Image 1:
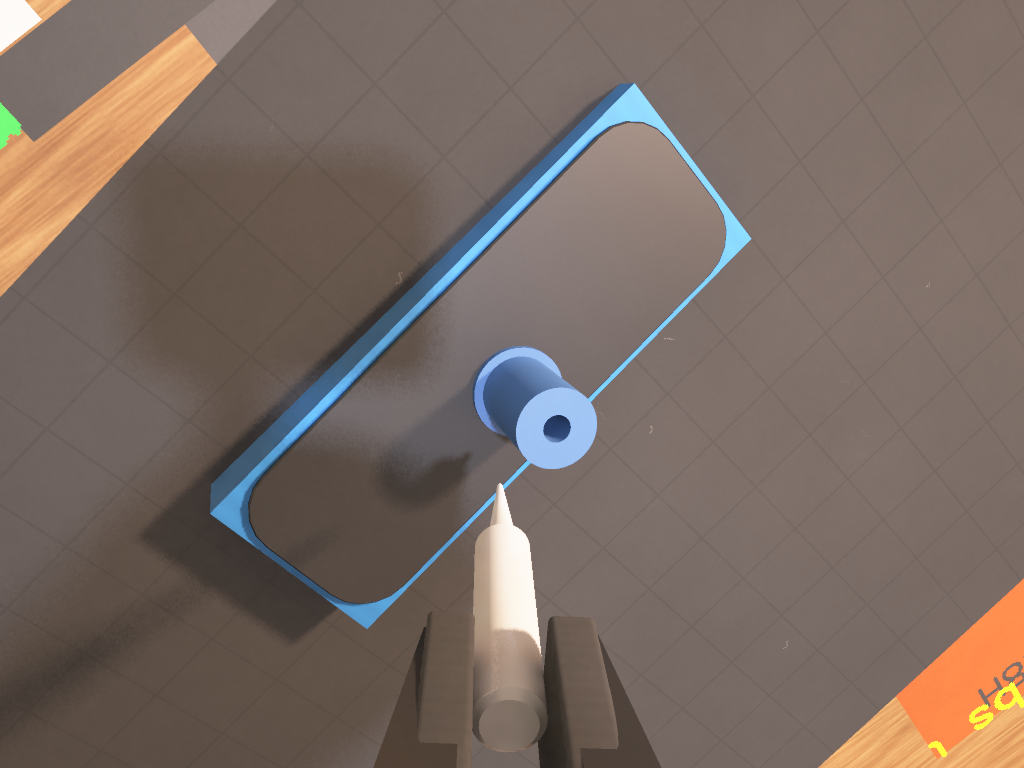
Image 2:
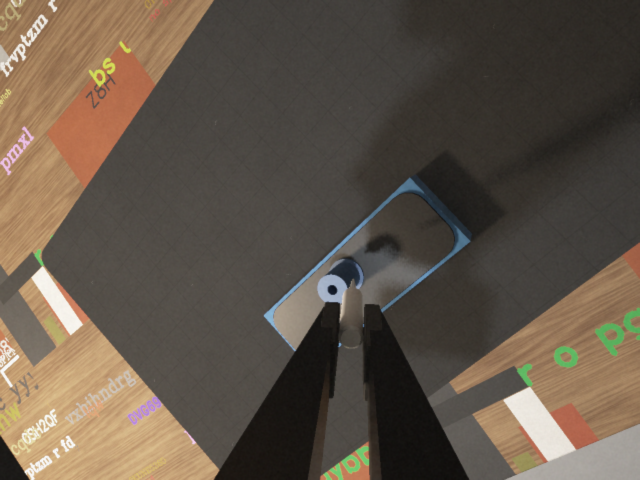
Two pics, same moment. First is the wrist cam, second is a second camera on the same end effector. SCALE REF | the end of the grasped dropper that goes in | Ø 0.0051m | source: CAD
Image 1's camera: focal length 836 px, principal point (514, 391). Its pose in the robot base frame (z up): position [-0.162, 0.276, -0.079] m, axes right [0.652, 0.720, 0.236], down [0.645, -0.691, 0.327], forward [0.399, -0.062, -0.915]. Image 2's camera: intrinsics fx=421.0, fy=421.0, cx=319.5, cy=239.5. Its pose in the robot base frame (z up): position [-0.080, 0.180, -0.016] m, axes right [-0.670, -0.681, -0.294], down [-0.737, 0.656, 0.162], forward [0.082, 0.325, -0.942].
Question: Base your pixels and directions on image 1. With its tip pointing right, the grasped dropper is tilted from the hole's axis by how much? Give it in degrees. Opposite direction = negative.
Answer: 15
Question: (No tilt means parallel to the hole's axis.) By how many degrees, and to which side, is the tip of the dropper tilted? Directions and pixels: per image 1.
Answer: 15° to the right
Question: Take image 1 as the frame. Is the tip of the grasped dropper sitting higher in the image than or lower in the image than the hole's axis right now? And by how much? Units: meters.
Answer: lower, 0.008 m
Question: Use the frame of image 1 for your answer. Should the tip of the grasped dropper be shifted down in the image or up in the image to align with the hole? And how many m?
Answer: up, 0.008 m
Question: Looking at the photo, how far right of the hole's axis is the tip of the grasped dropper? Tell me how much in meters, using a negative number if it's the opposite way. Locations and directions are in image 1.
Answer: -0.013
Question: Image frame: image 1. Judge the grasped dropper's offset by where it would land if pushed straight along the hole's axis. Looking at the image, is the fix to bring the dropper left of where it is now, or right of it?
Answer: The fix is to bring it right.
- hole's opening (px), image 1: (557, 428)
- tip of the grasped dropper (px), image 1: (499, 486)
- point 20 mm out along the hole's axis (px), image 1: (594, 464)
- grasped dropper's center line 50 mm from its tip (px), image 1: (505, 633)
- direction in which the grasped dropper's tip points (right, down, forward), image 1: [-0.03, -0.29, 0.96]
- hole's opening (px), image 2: (332, 289)
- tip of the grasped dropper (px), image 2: (353, 279)
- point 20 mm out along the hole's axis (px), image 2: (319, 302)
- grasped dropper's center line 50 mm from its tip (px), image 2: (351, 318)
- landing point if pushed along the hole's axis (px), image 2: (356, 276)
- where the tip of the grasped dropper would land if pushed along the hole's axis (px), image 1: (492, 475)
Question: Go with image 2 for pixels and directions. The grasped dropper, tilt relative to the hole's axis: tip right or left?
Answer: left
